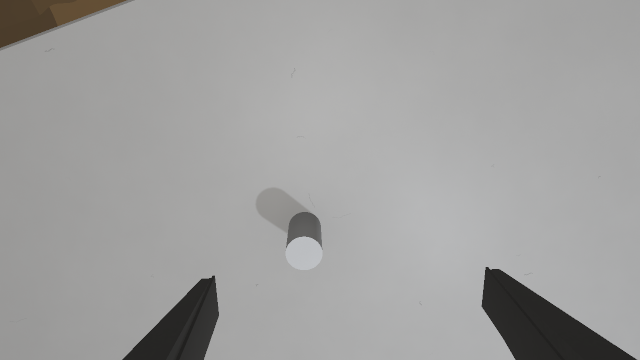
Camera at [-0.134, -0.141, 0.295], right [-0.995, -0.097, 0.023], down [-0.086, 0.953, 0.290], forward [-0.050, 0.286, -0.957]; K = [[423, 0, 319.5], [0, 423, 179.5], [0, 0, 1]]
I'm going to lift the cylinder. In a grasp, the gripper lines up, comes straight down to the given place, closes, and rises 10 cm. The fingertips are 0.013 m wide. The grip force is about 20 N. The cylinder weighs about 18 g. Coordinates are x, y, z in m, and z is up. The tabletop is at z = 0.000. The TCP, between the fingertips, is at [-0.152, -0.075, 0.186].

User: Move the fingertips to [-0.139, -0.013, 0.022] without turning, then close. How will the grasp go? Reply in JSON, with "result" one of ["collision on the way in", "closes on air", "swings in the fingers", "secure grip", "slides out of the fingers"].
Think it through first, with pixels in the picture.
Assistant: Open fingertips: [244, 242] and [355, 239]
Their height above the table: 0.022 m
Way in: clear.
The fingers overlap it by 0.022 m from their tips.
Width at the pads: 0.023 m
Once gripped, the pads press on it head-on.
Weight: about 18 g
Center of mass: [304, 239], 0.001 m horizontally from the middle of where it's gripped
The pads can hold that.
Answer: {"result": "secure grip"}

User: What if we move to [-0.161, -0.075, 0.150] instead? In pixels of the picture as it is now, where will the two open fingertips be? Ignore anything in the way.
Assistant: [259, 244] and [467, 237]

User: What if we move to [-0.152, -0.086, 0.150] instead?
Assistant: [238, 214] and [451, 208]

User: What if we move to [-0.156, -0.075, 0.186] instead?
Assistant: [229, 297] and [494, 289]

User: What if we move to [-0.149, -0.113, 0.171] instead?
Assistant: [219, 158] and [477, 150]

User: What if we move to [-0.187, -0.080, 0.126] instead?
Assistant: [329, 215] and [510, 210]

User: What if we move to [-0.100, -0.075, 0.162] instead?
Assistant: [77, 245] and [307, 238]

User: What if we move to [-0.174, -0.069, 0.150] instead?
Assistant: [294, 263] and [499, 256]
